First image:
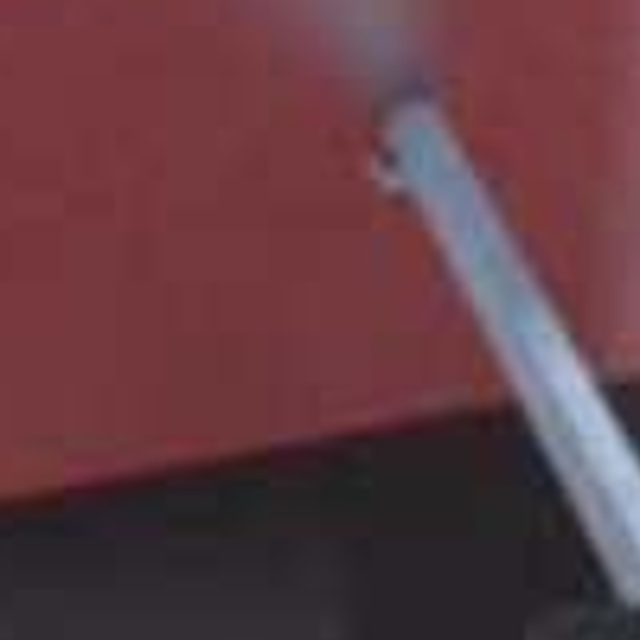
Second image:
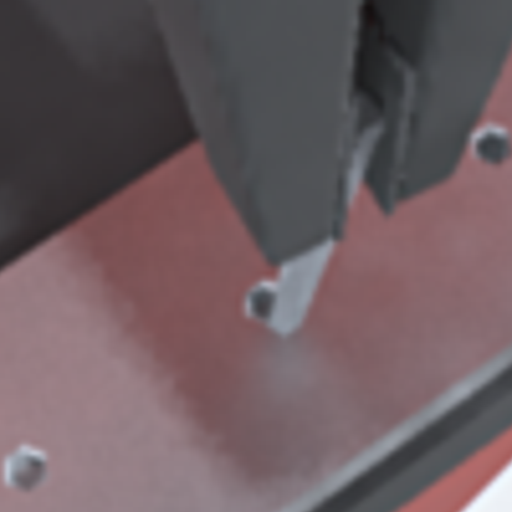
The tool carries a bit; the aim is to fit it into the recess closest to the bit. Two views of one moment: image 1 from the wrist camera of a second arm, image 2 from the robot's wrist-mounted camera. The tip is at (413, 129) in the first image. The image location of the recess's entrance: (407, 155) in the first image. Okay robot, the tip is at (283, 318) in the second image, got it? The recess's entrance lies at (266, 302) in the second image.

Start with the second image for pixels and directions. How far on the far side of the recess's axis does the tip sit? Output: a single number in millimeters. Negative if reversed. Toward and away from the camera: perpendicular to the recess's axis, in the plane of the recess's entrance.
-2
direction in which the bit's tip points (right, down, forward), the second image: [-0.06, 0.25, 0.97]
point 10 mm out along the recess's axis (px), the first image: (460, 278)
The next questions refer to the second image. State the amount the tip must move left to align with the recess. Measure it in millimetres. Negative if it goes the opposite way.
2
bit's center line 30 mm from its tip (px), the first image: (604, 480)
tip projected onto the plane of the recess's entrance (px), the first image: (406, 112)
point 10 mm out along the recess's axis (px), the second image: (266, 263)
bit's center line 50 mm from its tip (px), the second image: (349, 140)
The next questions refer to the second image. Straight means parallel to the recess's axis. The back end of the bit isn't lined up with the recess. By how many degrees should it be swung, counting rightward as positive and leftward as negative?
-5°
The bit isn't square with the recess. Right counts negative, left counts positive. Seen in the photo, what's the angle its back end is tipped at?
-5°
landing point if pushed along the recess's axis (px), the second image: (283, 323)
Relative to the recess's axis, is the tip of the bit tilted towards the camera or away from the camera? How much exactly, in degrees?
away, 6 deg
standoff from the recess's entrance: 1 mm
